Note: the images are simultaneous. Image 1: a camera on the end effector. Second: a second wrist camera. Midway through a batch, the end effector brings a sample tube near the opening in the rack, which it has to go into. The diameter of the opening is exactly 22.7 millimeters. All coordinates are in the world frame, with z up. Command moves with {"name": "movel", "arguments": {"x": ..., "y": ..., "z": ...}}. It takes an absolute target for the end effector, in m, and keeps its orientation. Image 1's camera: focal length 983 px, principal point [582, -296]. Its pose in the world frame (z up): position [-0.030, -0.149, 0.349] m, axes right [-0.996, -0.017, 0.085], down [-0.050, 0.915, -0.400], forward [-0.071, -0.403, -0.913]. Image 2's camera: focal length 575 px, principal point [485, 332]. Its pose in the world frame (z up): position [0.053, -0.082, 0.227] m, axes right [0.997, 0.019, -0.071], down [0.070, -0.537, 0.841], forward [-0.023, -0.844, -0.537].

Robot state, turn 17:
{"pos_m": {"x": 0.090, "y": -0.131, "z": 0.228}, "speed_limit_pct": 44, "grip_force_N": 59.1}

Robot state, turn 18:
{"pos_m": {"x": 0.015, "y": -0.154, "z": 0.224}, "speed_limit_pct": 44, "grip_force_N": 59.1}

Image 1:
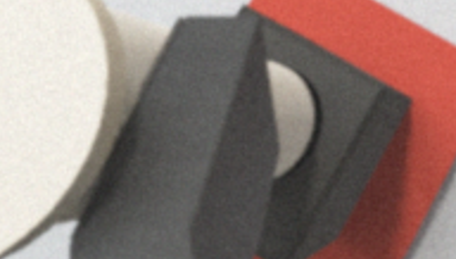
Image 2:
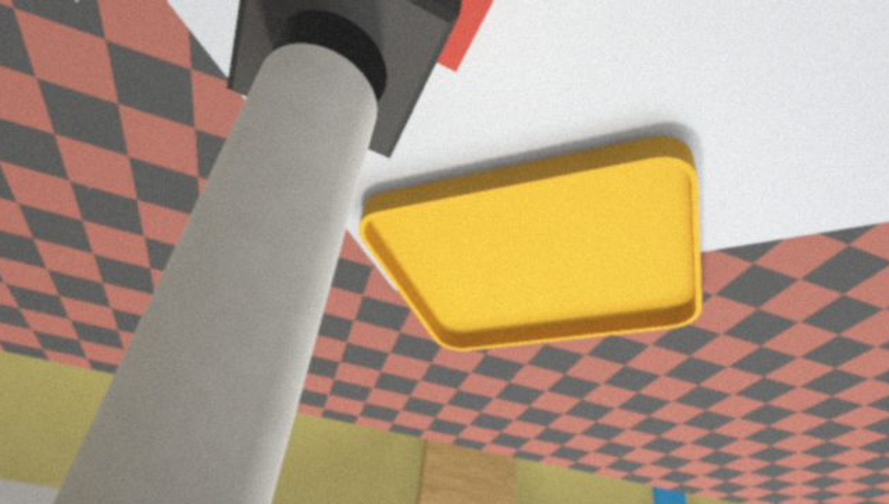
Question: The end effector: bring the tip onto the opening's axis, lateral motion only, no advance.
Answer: {"name": "movel", "arguments": {"x": 0.015, "y": -0.154, "z": 0.224}}

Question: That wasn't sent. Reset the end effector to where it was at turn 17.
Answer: {"name": "movel", "arguments": {"x": 0.090, "y": -0.131, "z": 0.228}}
